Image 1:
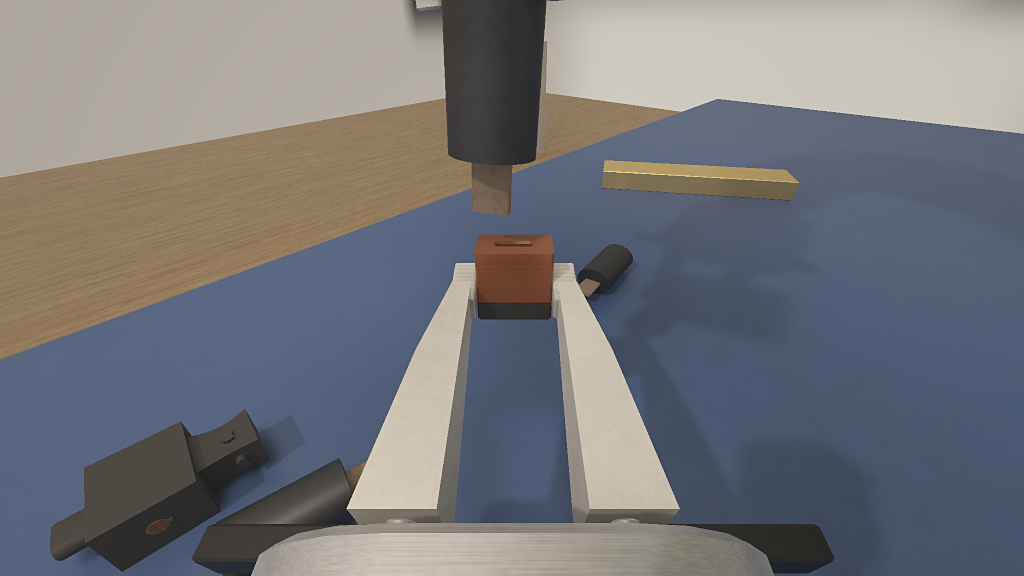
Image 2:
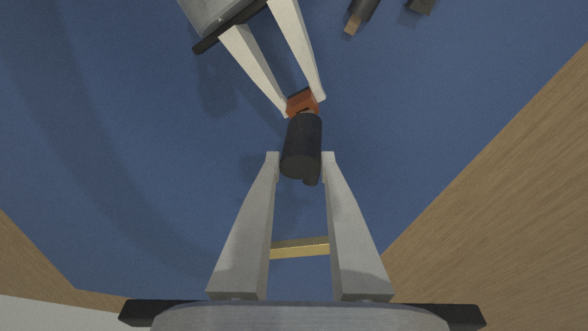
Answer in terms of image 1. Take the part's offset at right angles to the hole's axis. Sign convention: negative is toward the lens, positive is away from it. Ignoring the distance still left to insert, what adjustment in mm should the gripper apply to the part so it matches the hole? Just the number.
4.1
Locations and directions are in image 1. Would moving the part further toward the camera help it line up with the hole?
No
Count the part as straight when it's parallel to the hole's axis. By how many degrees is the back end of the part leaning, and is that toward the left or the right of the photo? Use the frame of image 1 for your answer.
2°, toward the right.
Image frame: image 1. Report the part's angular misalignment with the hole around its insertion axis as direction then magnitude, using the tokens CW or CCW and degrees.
CW 13
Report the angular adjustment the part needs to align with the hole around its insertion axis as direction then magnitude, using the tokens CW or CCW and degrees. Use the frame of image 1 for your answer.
CCW 13
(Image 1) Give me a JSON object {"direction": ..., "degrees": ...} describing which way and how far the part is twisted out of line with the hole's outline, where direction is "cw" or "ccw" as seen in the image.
{"direction": "cw", "degrees": 13}
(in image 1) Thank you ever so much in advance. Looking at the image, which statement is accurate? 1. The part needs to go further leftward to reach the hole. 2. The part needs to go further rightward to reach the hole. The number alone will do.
2
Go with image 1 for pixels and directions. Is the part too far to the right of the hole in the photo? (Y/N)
N
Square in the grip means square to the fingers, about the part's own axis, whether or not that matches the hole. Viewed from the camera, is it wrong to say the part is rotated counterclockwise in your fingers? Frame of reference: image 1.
No
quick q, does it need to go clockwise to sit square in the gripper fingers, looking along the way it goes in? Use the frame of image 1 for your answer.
yes
